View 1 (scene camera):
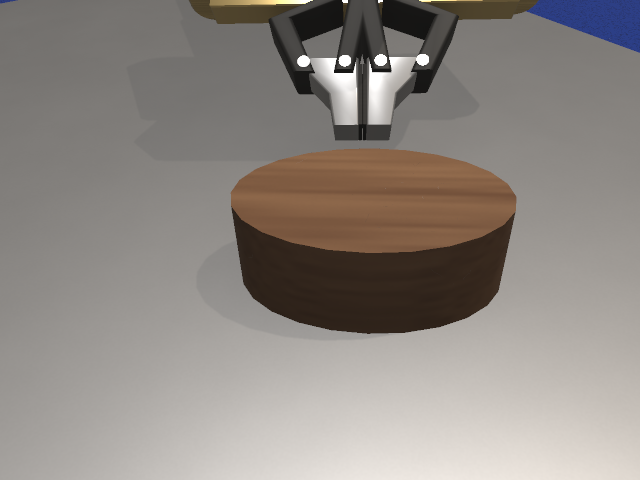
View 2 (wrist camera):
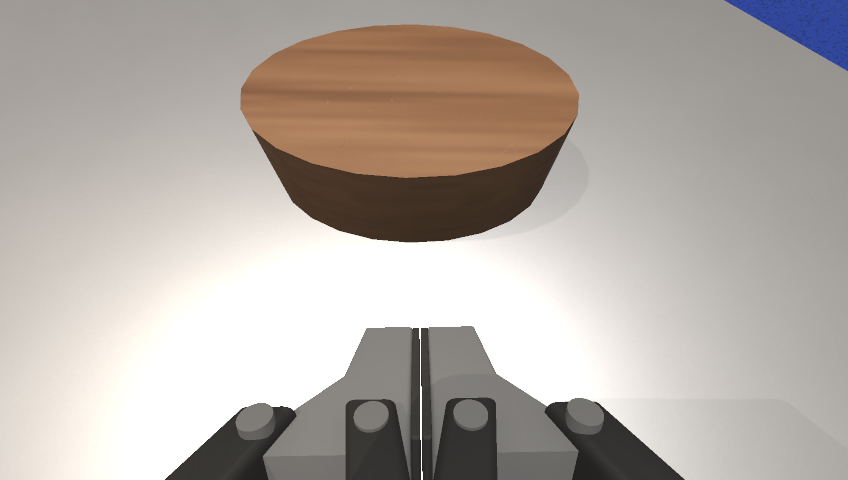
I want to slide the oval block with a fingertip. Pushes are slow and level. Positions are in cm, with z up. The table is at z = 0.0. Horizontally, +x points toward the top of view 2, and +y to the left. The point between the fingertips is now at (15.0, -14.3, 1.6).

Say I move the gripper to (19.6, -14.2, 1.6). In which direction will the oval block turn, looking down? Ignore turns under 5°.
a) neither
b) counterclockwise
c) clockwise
a
